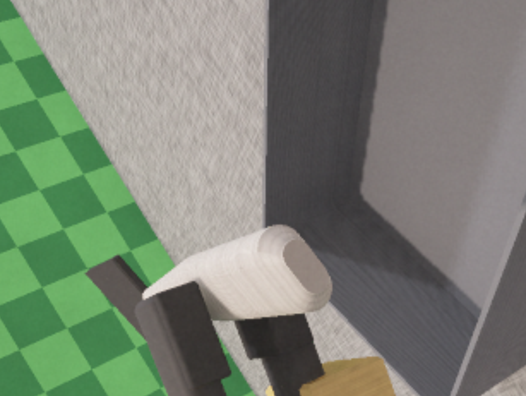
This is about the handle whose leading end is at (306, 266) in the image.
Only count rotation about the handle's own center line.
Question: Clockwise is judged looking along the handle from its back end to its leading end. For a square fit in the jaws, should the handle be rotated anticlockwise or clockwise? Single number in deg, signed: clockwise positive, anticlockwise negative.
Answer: -21.5
